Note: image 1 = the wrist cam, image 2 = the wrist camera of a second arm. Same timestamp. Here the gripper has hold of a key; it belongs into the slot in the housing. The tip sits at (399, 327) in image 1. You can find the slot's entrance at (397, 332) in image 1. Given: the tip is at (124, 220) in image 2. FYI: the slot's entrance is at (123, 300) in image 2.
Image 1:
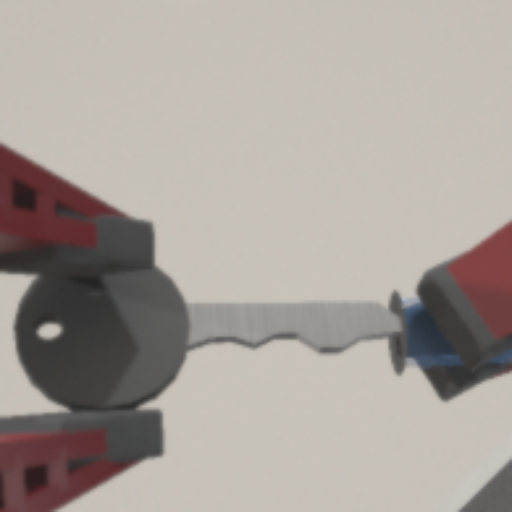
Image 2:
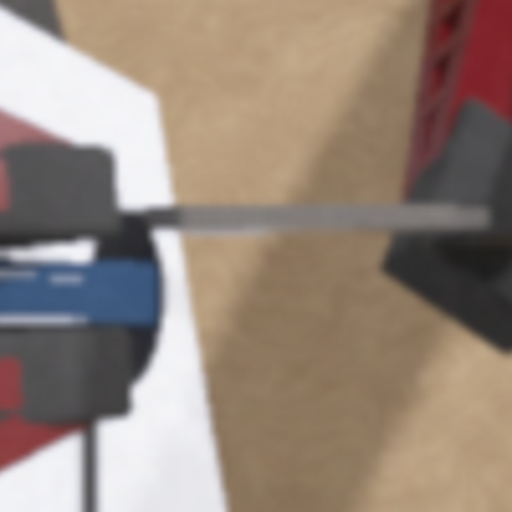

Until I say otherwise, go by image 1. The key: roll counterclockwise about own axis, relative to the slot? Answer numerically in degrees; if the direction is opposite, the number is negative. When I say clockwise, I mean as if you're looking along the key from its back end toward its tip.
3
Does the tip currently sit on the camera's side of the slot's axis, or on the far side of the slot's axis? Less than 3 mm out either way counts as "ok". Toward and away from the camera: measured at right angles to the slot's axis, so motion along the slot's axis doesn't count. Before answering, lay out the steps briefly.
Image 1: tip at (399, 327), slot at (397, 332)
Image 2: tip at (124, 220), slot at (123, 300)
Let g be the gap along the axis, d the offset away from image 1's camera, and s the offset downward in image 1
s ≈ -0.9 mm
In image 1 it looks -0.3 mm out along the axis: 0.98 g + 0.22 d = -0.3
In image 2 it looks -6.3 mm across the axis (down is positive): 0.87 d + 0.49 s = -6.3
Solving: g = 1.2 mm, d = -6.7 mm
Answer: Camera's side
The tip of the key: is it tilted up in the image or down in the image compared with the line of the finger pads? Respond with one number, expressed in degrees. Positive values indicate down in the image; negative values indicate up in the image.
2
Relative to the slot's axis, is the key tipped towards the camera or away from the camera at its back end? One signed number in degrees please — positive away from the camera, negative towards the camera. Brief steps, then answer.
If it were straight, the key would be seen about 77° from end-on
It's seen about 75° from end-on
Its back end leans 77 - 75 = 2° towards the camera, so its tip points away from the camera
Answer: -2
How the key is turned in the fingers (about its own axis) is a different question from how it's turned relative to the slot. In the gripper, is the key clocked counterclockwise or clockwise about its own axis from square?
Counterclockwise
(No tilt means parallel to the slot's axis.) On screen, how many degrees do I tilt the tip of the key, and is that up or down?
2°, up
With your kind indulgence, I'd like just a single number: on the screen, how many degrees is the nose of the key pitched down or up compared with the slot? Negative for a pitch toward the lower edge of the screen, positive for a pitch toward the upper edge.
-2°
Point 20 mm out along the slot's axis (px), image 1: (273, 338)
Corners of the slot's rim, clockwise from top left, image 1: (395, 307), (401, 353), (399, 358), (392, 313)
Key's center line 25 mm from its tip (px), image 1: (237, 328)
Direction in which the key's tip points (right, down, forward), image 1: [0.99, -0.01, 0.14]
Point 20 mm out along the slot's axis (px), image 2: (339, 307)
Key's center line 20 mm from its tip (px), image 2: (339, 220)
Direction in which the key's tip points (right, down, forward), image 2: [-0.84, 0.03, -0.55]
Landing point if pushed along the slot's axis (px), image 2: (110, 219)
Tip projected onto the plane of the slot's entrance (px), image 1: (406, 327)
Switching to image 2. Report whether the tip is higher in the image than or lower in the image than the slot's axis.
Higher
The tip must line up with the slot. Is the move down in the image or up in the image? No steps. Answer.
Down
